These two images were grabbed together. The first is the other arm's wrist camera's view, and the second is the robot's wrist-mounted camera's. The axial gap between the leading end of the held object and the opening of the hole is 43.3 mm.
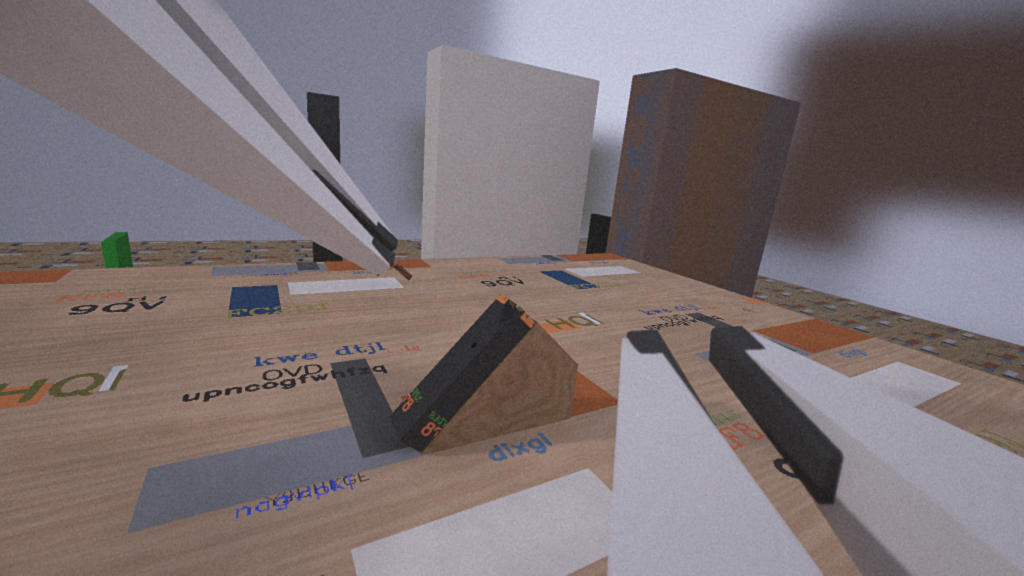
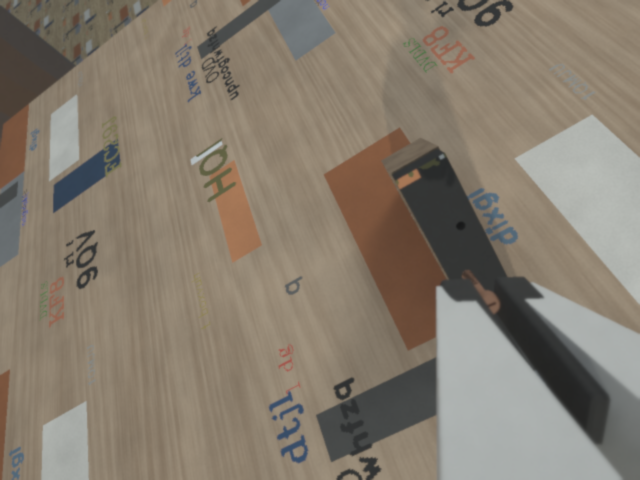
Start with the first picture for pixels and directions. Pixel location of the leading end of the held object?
(410, 278)
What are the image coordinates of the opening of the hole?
(474, 344)
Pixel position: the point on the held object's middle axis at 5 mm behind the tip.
(402, 270)
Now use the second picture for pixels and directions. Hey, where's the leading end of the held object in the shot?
(466, 274)
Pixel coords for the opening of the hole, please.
(460, 225)
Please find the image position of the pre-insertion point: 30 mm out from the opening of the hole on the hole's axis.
(486, 253)
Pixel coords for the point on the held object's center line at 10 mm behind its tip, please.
(477, 290)
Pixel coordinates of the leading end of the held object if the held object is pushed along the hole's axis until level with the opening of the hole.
(435, 229)
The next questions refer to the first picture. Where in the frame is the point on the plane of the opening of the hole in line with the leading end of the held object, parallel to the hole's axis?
(471, 332)
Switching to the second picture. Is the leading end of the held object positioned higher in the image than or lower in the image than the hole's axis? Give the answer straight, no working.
Lower
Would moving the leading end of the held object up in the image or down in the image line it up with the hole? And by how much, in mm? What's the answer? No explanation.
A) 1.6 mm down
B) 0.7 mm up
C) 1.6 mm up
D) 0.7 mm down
C
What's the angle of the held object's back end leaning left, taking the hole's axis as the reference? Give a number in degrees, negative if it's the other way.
0
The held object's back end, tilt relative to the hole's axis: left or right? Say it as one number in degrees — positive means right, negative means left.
0
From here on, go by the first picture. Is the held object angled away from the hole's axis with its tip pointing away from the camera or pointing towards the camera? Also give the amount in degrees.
0°
